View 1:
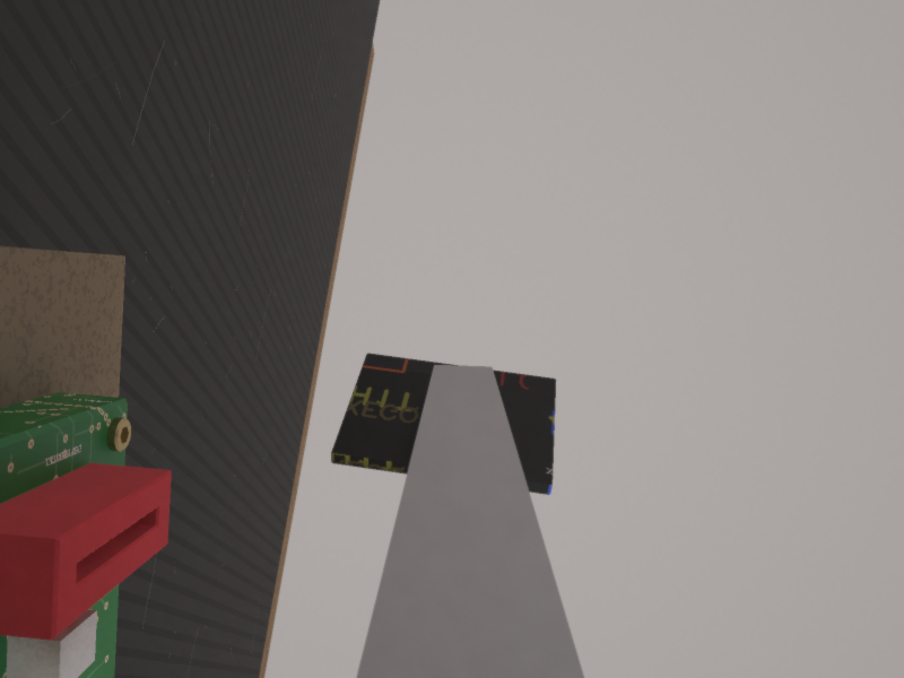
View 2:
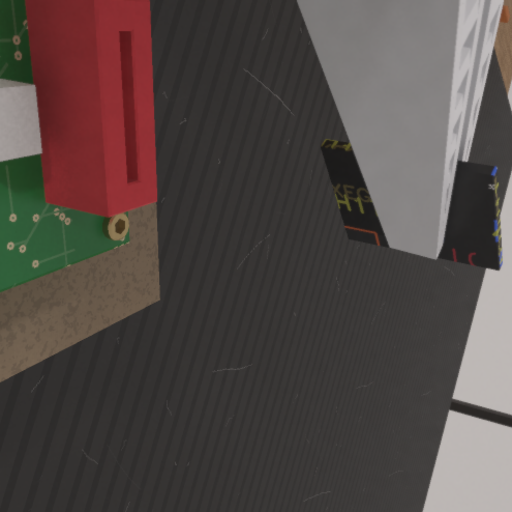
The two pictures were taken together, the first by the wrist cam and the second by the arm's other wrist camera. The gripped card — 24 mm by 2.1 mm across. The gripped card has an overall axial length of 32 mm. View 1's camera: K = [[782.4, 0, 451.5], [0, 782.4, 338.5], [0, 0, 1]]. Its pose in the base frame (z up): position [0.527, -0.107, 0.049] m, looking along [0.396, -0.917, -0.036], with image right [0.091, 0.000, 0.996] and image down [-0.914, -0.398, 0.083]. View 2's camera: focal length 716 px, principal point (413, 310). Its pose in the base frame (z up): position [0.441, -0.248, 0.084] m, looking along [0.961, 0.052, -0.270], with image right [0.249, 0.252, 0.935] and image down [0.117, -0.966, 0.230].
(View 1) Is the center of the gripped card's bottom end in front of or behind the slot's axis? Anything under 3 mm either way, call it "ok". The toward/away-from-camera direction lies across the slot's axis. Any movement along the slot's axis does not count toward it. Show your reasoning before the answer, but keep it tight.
View 1: leading end at (350, 403), slot at (122, 542)
View 2: leading end at (337, 192), slot at (130, 109)
Let g be the gap along the axis, d the offset away from view 1's camera, and s the offset downward in view 1
s ≈ -23.4 mm
In view 1 it looks 28.8 mm out along the axis: 0.92 g + 0.39 d + 0.04 s = 28.8
In view 2 it looks 8.0 mm across the axis (down is positive): 1.0 d - 0.04 s = 8.0
Solving: g = 29.3 mm, d = 7.1 mm
So: behind

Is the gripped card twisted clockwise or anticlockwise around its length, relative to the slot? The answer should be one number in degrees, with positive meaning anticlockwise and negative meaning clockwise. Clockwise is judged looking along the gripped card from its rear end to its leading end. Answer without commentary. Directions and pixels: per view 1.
32
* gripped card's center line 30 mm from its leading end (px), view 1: (540, 430)
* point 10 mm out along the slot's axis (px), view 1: (190, 549)
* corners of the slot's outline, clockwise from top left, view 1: (77, 564), (158, 508), (157, 525), (76, 585)
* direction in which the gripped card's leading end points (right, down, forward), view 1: [-0.99, -0.13, 0.06]
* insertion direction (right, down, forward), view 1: [-1.00, -0.08, 0.04]
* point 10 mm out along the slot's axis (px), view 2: (181, 119)
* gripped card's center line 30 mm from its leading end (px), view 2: (488, 220)
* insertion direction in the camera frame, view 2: [-0.93, -0.23, 0.27]
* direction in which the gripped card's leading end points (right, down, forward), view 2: [-0.92, -0.22, 0.32]
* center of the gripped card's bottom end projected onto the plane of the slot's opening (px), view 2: (204, 165)
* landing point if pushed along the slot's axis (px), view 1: (166, 387)

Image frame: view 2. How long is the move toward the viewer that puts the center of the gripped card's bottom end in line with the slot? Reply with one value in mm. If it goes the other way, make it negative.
23.3
